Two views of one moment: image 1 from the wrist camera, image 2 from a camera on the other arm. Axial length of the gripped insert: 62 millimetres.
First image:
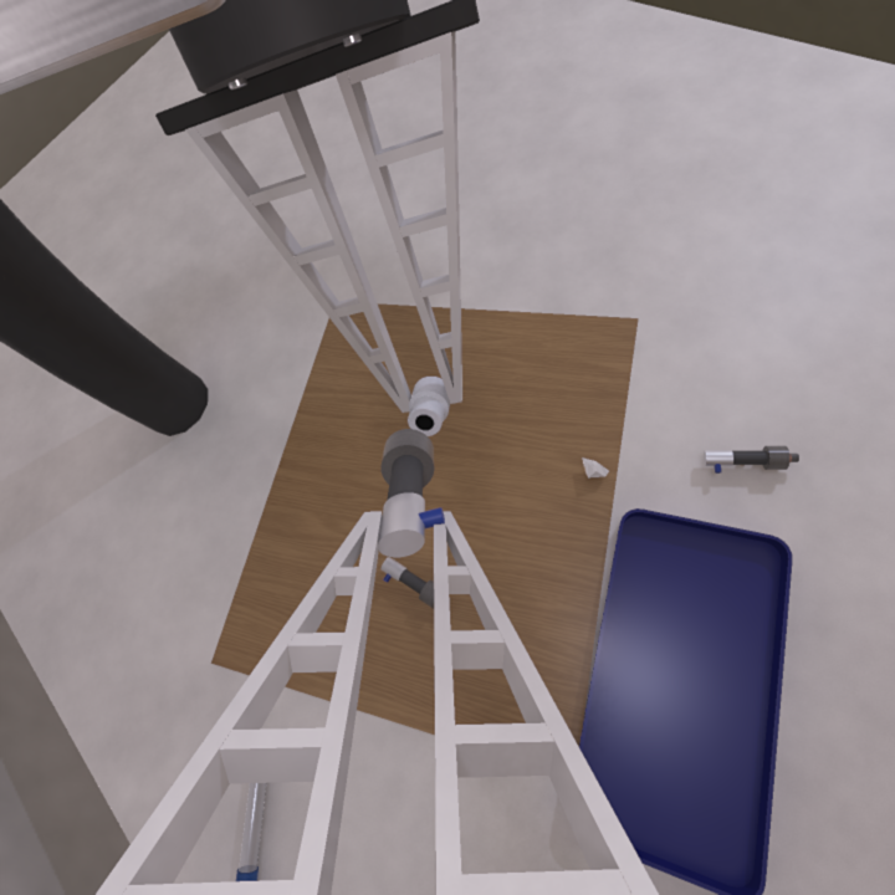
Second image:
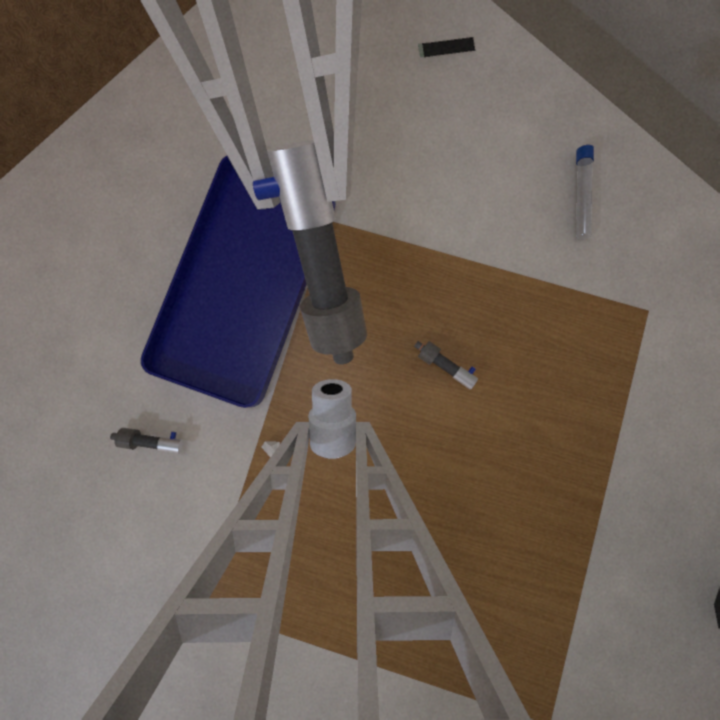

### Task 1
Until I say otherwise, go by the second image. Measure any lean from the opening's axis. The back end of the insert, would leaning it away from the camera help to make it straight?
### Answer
Yes
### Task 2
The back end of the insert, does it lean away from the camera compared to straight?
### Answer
No
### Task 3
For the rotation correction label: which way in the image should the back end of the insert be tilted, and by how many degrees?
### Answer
Right, 11°
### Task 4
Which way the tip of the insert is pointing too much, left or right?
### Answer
It points too much to the right.
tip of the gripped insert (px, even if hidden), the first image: x=409, y=441
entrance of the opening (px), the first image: x=424, y=422
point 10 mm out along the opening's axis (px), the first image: x=420, y=437
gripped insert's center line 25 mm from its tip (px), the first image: x=407, y=474
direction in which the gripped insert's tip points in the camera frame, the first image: [-0.03, -0.44, 0.90]
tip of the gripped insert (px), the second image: x=343, y=358
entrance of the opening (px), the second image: x=331, y=388
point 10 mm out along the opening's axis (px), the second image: x=331, y=362
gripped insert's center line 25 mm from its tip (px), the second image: x=327, y=288
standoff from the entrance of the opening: 11.2 mm
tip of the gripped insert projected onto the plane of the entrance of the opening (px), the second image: x=344, y=388
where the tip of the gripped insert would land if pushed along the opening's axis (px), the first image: x=415, y=425
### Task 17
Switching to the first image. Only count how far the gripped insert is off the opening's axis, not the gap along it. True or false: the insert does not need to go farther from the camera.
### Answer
True
